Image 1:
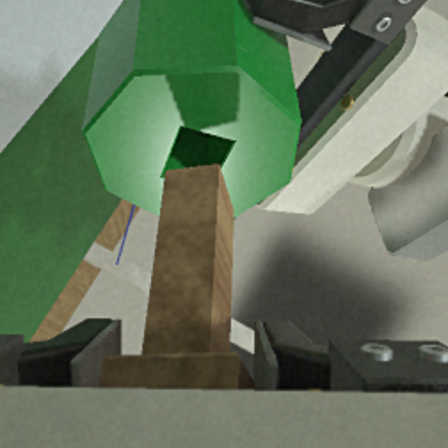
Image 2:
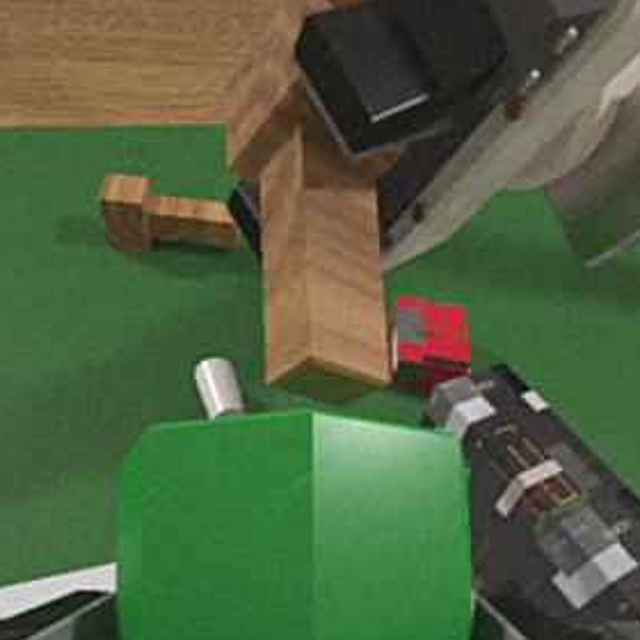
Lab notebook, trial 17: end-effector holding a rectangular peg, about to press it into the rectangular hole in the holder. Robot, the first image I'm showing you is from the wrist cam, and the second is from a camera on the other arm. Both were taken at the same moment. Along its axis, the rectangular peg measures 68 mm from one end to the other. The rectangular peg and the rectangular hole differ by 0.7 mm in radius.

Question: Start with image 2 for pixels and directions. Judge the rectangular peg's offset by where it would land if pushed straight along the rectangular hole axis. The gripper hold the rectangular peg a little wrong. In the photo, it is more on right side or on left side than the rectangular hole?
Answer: Right side
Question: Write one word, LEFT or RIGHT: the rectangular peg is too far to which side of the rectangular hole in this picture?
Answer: RIGHT
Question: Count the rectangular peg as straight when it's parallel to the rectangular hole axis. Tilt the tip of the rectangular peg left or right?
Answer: Left
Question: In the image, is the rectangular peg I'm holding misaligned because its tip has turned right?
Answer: Yes
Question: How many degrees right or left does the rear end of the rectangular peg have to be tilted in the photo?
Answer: 2° right.
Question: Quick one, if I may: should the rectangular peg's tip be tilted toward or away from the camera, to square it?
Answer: Away
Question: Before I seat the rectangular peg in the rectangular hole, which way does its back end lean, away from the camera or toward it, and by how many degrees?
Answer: Away from the camera, by 3 degrees.
